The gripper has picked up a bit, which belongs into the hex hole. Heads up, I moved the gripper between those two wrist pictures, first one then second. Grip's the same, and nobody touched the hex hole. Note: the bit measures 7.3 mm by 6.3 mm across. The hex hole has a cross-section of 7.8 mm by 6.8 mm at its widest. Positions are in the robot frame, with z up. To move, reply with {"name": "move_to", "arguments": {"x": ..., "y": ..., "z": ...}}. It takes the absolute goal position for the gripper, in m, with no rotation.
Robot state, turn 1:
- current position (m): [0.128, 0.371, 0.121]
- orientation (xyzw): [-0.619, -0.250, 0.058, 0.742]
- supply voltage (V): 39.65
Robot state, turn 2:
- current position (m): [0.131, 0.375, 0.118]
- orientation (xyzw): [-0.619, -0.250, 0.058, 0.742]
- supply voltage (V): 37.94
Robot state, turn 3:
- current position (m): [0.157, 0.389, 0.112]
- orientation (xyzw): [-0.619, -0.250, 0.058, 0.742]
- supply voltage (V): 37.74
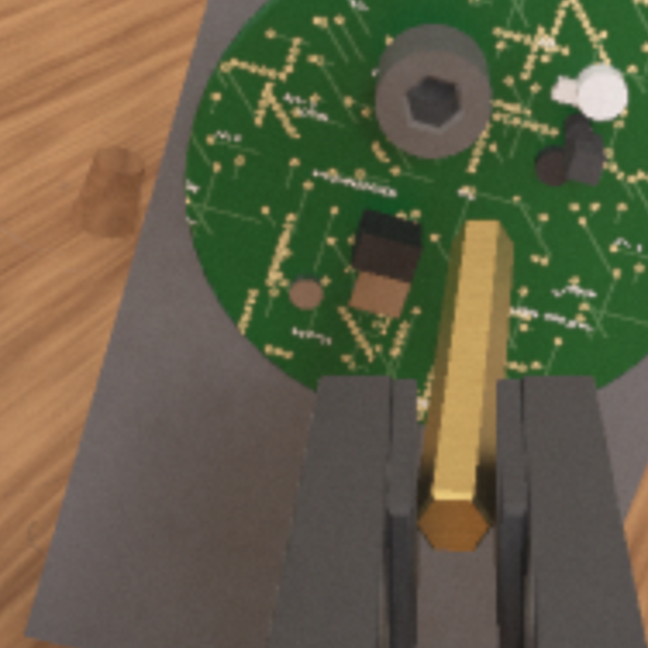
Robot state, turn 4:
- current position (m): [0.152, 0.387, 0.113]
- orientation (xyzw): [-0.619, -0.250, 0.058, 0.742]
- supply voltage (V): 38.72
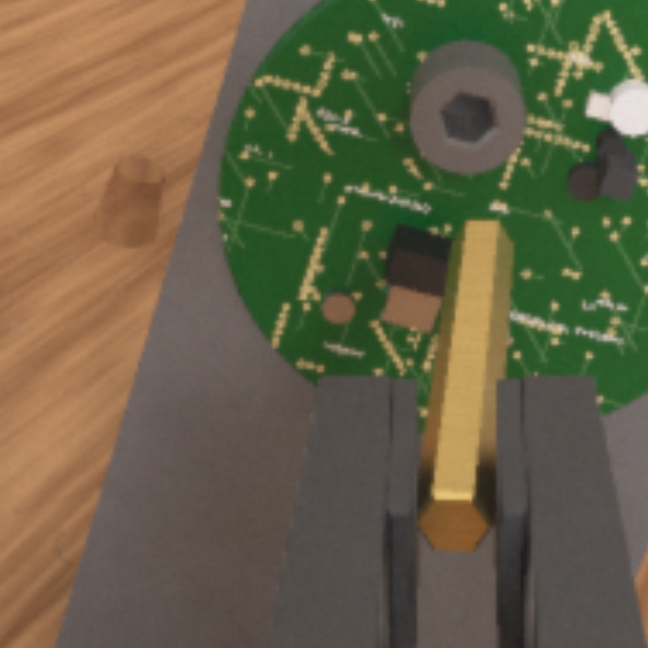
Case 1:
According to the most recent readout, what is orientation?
[-0.619, -0.250, 0.058, 0.742]
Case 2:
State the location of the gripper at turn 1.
[0.128, 0.371, 0.121]
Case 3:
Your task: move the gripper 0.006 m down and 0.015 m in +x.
{"name": "move_to", "arguments": {"x": 0.167, "y": 0.387, "z": 0.107}}
